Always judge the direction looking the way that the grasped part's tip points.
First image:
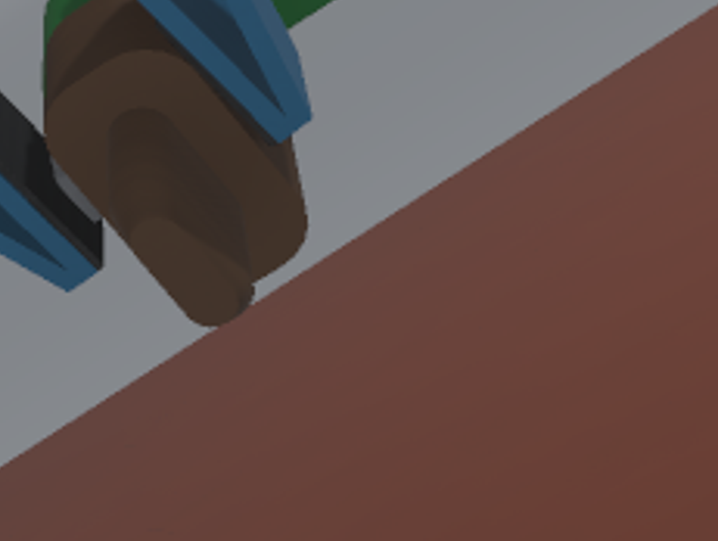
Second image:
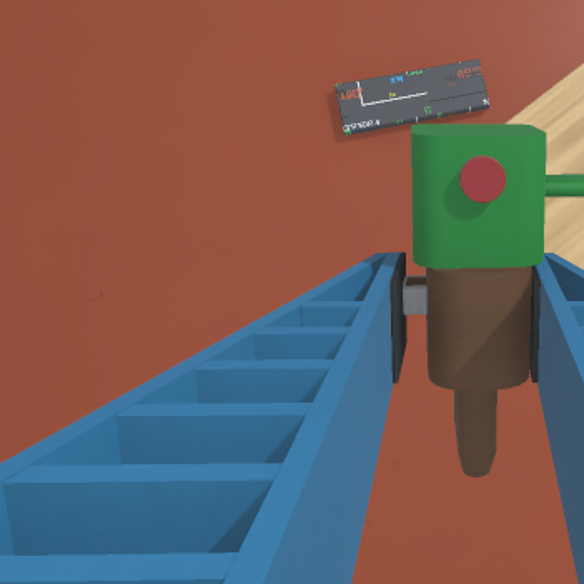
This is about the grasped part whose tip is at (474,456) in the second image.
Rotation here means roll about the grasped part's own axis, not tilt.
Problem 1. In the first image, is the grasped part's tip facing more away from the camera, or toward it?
toward
